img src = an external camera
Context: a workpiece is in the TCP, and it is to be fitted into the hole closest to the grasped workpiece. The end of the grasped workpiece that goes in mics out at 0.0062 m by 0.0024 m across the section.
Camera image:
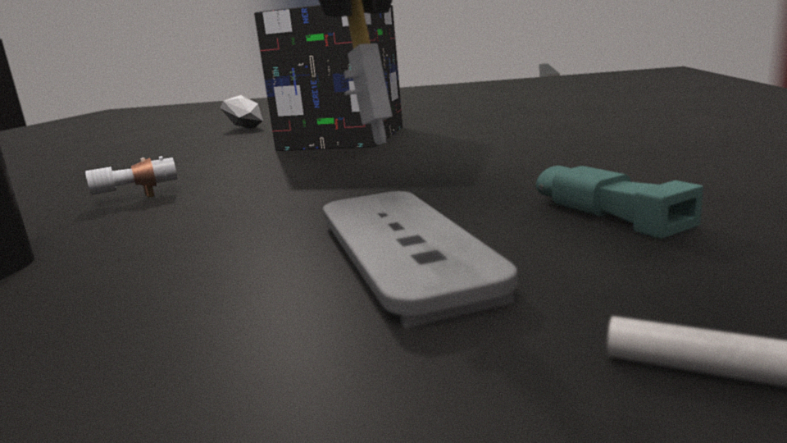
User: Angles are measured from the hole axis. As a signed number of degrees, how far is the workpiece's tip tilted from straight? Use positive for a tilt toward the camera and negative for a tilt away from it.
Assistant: +15.3°
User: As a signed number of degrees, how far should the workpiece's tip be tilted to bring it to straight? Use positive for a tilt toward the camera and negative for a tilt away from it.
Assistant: -15.3°
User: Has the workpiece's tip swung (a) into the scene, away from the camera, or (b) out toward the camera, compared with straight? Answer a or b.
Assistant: b
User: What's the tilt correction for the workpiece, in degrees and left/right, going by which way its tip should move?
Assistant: 6.1° left
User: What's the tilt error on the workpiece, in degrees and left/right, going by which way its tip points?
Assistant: 6.1° right
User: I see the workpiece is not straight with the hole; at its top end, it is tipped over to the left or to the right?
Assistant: It is tipped to the left.
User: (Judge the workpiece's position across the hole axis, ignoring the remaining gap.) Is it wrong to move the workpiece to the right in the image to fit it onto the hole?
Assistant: Yes
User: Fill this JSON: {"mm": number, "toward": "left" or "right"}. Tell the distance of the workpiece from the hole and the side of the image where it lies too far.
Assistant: {"mm": 2, "toward": "right"}
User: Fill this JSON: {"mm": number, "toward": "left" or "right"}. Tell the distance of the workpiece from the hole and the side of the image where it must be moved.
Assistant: {"mm": 2, "toward": "left"}
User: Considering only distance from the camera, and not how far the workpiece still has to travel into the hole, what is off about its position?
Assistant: It is too far from the camera
